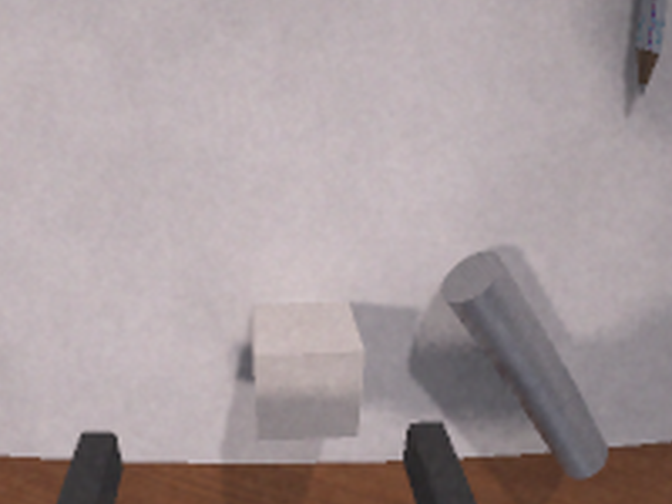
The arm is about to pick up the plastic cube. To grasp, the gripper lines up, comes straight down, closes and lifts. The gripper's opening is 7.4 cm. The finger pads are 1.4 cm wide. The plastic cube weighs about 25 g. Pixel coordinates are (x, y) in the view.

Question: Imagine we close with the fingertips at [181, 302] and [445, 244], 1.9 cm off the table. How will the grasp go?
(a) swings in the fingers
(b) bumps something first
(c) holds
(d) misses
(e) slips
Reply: d
